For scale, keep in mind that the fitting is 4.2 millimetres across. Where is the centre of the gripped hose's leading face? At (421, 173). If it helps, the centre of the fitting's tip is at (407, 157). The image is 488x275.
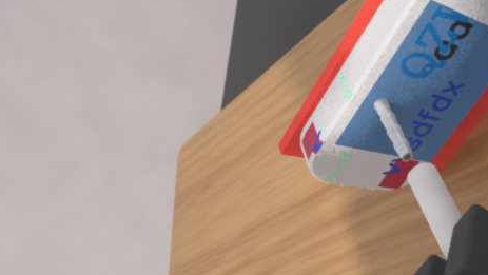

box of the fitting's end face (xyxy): [401, 152, 413, 161]
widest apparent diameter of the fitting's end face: 12 px
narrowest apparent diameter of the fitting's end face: 8 px
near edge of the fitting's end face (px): (405, 153)
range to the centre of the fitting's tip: 15.3 cm
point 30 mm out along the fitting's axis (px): (451, 245)
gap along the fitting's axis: 5 mm
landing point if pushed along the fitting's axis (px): (414, 159)
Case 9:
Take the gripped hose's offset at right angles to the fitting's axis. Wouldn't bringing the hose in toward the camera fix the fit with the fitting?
Yes
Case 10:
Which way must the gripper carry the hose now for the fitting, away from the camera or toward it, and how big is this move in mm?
Toward the camera, 2 mm.
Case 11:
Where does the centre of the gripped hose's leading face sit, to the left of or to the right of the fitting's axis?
right
